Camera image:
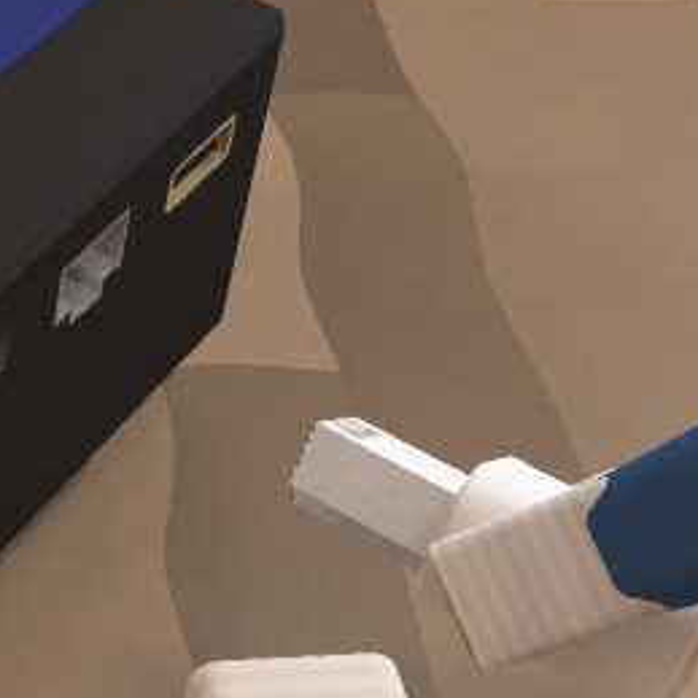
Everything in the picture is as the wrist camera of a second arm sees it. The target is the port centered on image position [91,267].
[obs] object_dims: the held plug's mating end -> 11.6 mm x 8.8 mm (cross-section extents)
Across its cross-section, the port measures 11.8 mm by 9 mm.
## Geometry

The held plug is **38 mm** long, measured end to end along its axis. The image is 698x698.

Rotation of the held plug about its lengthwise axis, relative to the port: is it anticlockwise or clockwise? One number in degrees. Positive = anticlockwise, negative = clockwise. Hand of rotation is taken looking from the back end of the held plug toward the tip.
-35
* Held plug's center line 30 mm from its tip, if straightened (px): (613, 604)
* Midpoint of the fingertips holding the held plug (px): (501, 584)
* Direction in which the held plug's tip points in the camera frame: [-0.77, -0.42, 0.48]

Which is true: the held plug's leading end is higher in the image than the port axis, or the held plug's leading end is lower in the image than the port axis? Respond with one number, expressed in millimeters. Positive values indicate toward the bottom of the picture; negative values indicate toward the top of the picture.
5.4

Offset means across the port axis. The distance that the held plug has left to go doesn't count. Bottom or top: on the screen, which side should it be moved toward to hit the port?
top

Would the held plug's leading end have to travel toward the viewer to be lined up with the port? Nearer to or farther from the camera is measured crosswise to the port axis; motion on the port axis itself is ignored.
Yes
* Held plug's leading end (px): (320, 448)
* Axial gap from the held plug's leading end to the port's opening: 27.3 mm
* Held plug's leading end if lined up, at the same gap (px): (335, 393)
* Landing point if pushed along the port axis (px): (83, 322)
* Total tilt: 2°
